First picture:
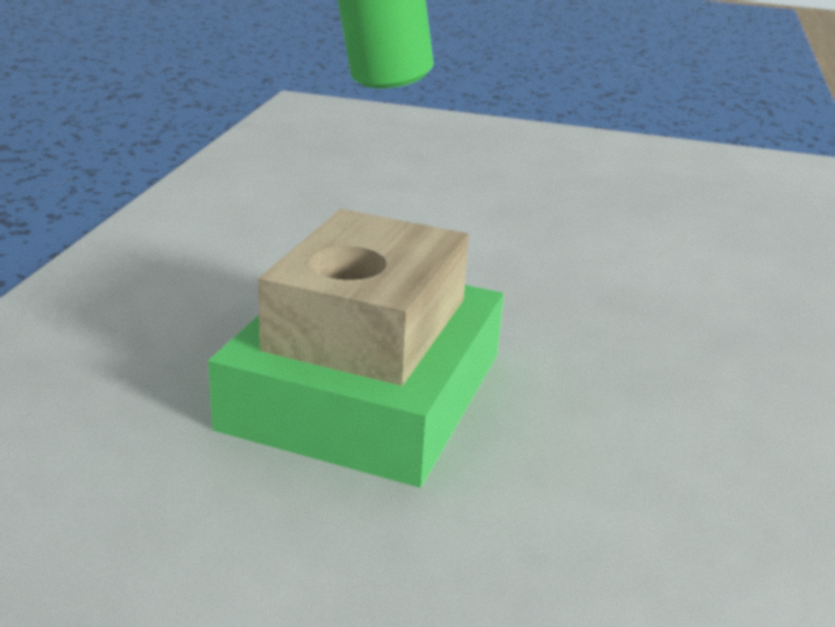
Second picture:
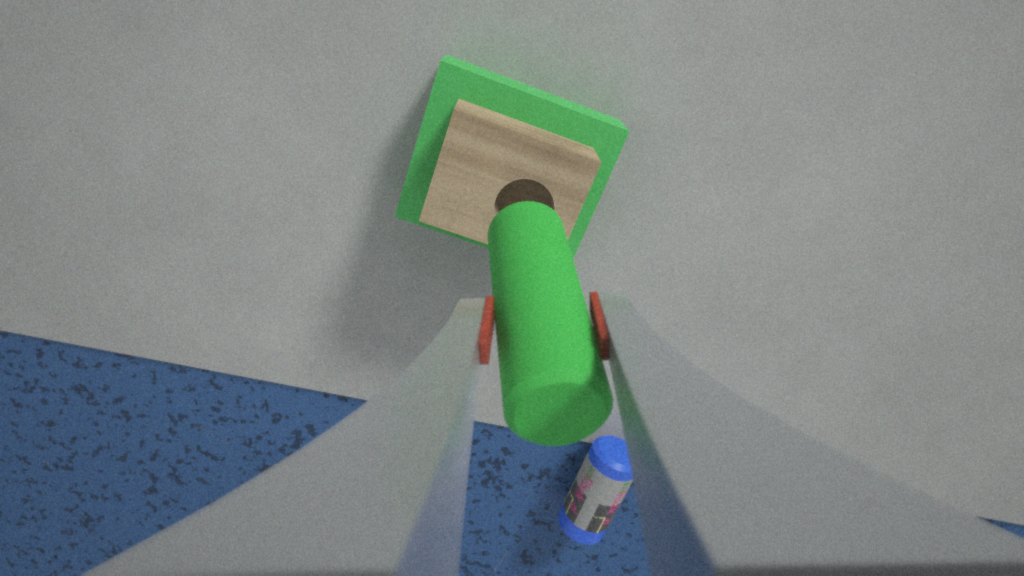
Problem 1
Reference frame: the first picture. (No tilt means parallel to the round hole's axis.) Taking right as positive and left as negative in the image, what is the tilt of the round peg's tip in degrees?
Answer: 11°
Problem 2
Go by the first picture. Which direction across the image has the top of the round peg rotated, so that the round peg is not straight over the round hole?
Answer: Left
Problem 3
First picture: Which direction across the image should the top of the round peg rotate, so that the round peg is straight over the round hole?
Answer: Right
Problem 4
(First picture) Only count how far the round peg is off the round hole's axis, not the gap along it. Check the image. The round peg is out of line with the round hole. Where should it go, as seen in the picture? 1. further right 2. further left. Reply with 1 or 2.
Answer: 2
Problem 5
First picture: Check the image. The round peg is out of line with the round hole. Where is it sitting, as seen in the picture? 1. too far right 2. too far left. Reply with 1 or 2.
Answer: 1
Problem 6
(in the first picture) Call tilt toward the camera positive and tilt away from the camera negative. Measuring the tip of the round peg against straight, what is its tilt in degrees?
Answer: -4°
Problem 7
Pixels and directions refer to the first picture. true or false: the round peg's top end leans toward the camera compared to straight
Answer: true
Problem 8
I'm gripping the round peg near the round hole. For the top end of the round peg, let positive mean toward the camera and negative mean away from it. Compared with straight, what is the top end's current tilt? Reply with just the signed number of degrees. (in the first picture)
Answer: 4
